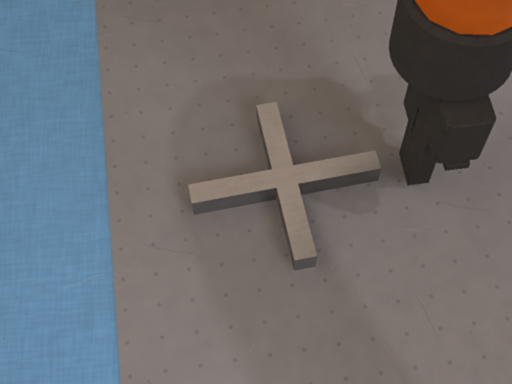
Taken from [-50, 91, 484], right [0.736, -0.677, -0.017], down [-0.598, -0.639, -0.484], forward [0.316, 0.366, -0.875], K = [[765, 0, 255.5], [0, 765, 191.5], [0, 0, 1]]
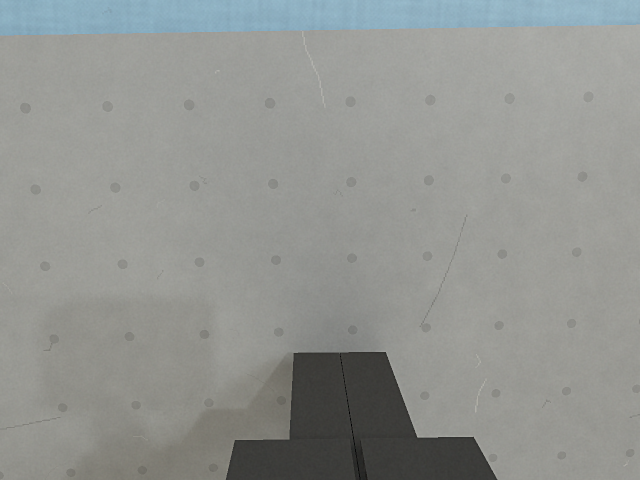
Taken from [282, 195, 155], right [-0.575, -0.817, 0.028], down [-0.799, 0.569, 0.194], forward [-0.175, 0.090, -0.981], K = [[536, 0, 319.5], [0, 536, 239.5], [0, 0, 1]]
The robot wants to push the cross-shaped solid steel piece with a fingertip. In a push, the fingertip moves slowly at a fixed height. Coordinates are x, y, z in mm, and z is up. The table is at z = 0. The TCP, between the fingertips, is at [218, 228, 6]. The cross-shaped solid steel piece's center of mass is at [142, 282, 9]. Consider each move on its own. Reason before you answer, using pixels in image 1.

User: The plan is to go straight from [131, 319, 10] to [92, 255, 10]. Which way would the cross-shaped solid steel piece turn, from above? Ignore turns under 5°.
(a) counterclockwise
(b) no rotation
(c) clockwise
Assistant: Center of mass: [284, 182]
Path: [238, 157] to [258, 249]
Looking along the push, its line passes 29 mm right of the center of mass.
Pushing on the right turns it counterclockwise.
Answer: a

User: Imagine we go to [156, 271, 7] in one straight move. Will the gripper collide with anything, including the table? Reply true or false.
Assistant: Path of the gripper's tip: [413, 169] to [309, 181]
Height above the table: 6 mm to 7 mm
After 18 mm, a finger hits the cross-shaped solid steel piece at [379, 175].
Answer: true
